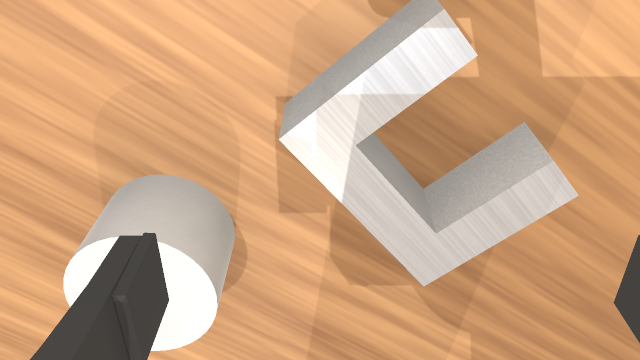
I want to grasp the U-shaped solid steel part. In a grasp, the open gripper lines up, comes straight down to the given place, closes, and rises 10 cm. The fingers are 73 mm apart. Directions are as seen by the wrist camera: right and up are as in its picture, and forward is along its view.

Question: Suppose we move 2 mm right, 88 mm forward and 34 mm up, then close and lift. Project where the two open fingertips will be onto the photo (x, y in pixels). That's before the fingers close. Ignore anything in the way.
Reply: [249, 117] and [475, 116]

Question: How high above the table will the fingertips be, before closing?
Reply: 10 mm

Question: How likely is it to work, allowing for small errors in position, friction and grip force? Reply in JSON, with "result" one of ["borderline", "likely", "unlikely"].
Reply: {"result": "likely"}
